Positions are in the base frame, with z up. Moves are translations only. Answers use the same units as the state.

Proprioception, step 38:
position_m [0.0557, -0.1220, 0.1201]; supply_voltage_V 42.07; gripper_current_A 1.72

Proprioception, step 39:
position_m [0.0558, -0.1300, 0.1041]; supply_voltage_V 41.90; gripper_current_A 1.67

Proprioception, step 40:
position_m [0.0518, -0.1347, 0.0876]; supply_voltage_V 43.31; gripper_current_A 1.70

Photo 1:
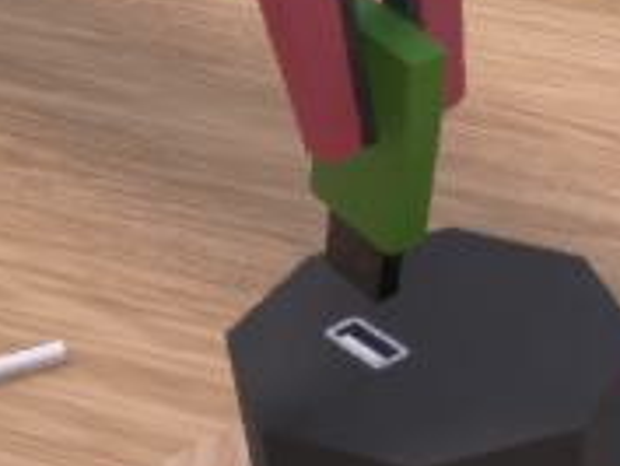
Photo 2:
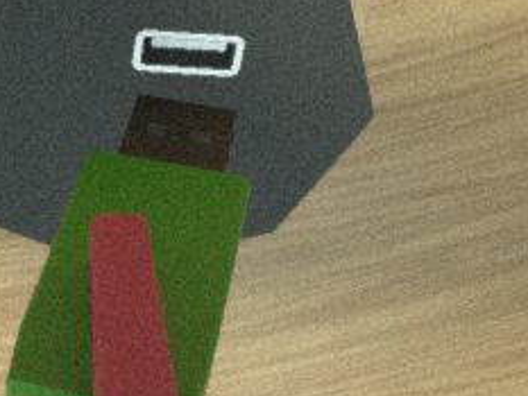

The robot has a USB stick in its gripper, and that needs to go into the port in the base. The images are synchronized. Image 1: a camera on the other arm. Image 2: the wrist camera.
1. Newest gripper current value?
1.70 A

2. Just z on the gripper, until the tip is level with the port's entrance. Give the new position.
[0.0518, -0.1347, 0.0751]

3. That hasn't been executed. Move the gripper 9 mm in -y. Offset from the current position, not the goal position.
[0.0000, -0.0090, 0.0000]
